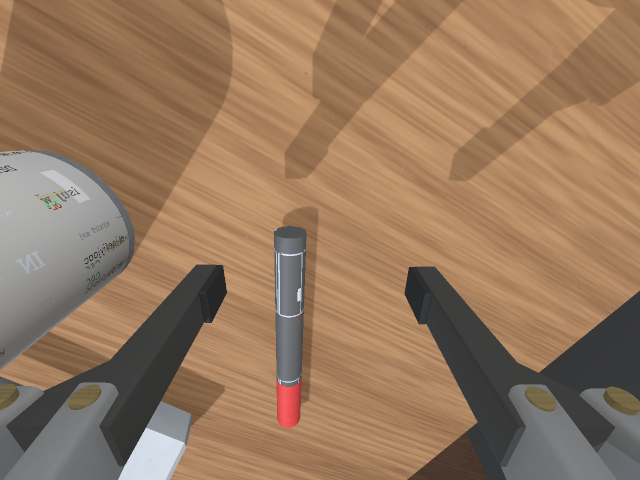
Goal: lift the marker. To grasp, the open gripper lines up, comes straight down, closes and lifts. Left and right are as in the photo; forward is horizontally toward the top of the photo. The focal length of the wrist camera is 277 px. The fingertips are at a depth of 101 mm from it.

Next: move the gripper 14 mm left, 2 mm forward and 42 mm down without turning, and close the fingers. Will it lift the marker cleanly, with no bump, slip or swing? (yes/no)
yes

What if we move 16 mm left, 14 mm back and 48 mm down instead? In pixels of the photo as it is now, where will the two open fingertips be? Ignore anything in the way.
(227, 253) and (348, 254)
